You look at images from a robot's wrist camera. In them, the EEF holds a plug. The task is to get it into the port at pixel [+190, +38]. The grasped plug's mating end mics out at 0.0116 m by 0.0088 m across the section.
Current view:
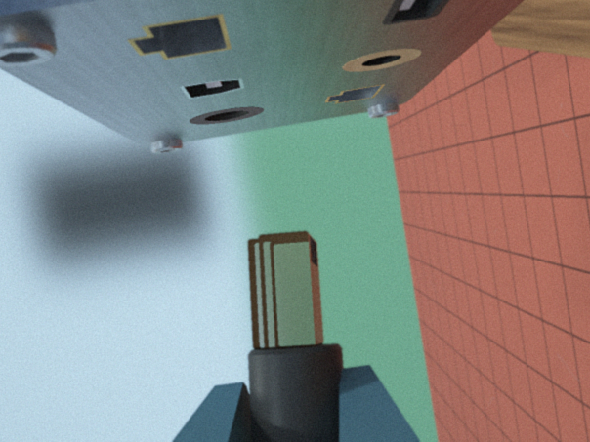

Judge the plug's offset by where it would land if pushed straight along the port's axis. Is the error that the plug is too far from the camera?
Yes
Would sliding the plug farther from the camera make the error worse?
Yes
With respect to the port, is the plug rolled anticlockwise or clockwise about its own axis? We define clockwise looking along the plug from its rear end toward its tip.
anticlockwise
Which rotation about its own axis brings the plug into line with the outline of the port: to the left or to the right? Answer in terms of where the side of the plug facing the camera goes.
right
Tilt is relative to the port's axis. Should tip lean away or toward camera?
toward
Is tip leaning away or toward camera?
away
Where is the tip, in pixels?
(289, 238)
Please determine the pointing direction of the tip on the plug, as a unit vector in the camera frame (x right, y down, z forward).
[-0.06, -0.98, 0.18]
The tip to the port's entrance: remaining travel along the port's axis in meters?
0.0238 m
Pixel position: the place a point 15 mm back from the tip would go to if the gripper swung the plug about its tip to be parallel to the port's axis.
(307, 343)
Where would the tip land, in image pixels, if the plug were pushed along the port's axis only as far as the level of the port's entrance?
(261, 71)
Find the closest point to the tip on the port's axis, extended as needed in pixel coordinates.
(227, 255)
